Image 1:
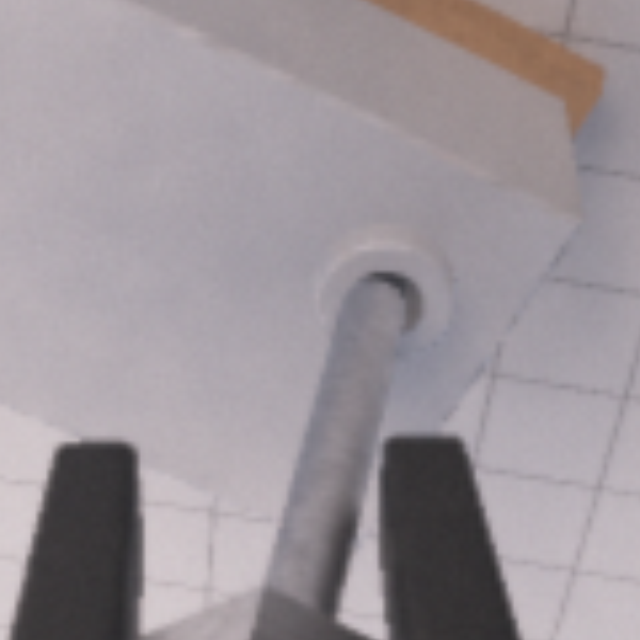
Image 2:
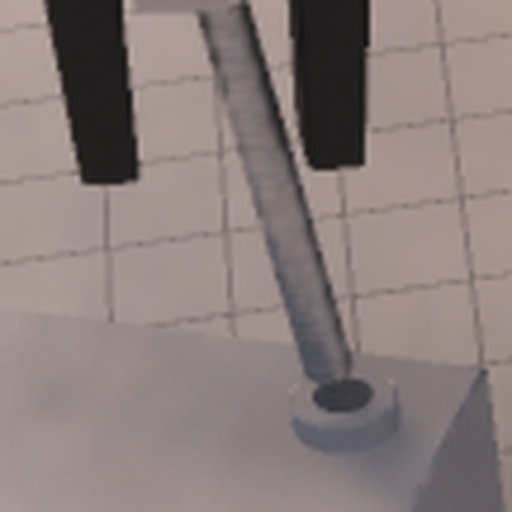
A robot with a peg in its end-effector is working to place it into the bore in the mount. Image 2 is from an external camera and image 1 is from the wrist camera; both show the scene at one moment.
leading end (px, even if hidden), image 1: (374,305)
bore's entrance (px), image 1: (385,305)
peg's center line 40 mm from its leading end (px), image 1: (301,597)
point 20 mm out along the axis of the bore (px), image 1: (381,435)
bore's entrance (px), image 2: (343,395)
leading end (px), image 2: (330,372)
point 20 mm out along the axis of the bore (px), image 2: (319,243)
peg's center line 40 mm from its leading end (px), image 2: (237,60)
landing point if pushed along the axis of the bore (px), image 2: (333,389)
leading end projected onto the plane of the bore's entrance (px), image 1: (375,291)

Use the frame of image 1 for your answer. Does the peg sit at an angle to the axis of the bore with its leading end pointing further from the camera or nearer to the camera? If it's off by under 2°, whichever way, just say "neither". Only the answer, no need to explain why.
neither

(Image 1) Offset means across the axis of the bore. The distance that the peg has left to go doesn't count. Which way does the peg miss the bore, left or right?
left

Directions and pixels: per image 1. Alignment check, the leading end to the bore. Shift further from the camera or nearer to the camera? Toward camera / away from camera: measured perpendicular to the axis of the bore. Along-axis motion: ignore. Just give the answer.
further

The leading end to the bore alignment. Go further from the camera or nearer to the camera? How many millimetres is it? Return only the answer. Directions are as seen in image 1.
further, 1.3 mm

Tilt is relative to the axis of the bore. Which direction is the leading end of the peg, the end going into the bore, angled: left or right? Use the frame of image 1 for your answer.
right
